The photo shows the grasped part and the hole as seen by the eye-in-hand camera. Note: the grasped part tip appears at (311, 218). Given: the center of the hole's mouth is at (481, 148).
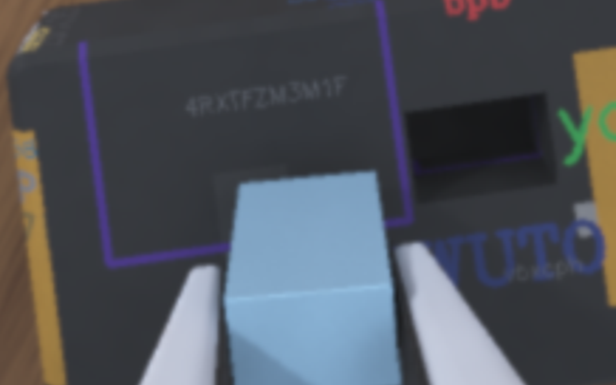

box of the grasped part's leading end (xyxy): [240, 171, 383, 265]
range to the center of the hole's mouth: 15.2 cm

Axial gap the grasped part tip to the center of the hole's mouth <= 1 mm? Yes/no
no
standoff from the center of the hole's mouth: 2.9 mm
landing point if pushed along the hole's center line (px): (310, 207)

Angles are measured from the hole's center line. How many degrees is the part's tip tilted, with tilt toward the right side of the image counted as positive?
2°

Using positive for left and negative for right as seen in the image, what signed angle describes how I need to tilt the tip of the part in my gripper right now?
2°

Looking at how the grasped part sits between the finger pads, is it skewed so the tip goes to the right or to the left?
right

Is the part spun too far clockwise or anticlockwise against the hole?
clockwise

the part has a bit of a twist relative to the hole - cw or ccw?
cw
